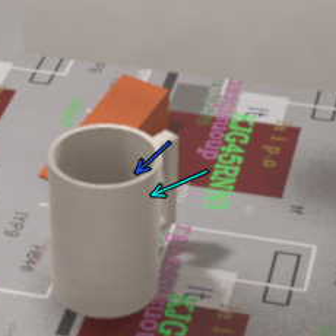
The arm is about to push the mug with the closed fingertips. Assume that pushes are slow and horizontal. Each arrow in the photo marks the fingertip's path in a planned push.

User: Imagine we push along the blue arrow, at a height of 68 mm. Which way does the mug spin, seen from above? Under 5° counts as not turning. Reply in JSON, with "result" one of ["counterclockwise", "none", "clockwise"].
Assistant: {"result": "none"}
